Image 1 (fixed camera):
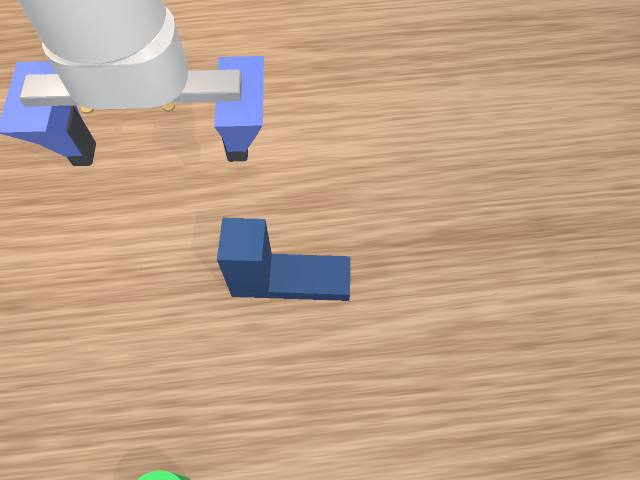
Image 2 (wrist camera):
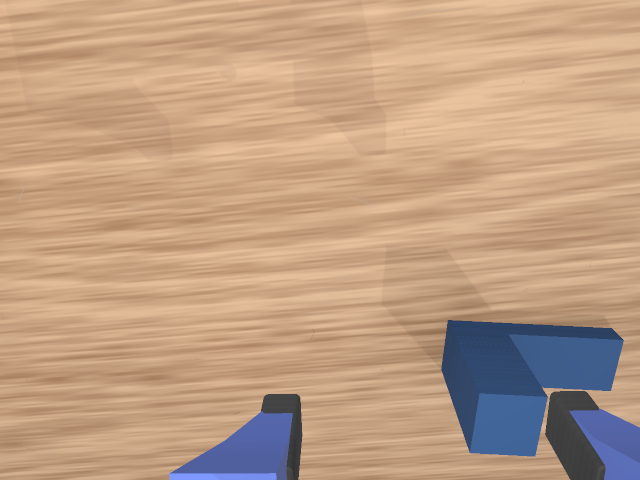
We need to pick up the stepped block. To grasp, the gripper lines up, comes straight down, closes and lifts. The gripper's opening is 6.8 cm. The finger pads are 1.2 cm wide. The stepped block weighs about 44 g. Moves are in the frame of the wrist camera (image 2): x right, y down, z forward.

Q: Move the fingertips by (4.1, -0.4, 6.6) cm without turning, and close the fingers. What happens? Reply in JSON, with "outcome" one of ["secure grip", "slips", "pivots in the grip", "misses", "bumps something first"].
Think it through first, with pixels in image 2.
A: Open fingertips: (408, 351) and (578, 349)
Their height above the table: 2.8 cm
Way in: clear.
The fingers overlap it by 2.8 cm from their tips.
Width at the pads: 2.4 cm
Once gripped, the pads press on it head-on.
Weight: about 44 g
Center of mass: (507, 373), 1.7 cm horizontally from the middle of where it's gripped
The pads can hold that.
Answer: {"outcome": "secure grip"}

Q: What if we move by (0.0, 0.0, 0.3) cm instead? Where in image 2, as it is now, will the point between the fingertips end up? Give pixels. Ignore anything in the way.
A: (421, 411)

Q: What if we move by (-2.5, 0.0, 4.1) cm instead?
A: (331, 376)

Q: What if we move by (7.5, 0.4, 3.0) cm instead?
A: (628, 396)

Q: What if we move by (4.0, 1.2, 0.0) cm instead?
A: (565, 458)
